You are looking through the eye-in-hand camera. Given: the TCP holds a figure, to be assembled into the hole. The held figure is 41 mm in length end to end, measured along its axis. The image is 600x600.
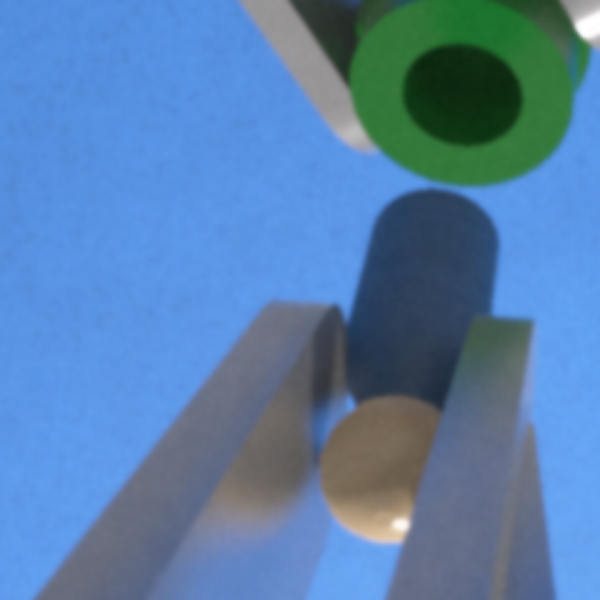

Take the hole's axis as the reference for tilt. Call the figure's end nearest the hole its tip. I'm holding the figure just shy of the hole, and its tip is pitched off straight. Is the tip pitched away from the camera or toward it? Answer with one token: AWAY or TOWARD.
AWAY
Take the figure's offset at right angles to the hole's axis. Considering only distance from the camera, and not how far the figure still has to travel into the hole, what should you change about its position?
Move it closer to the camera
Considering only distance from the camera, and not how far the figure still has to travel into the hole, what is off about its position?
It is too far from the camera
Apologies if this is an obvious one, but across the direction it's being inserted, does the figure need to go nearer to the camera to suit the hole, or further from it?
nearer
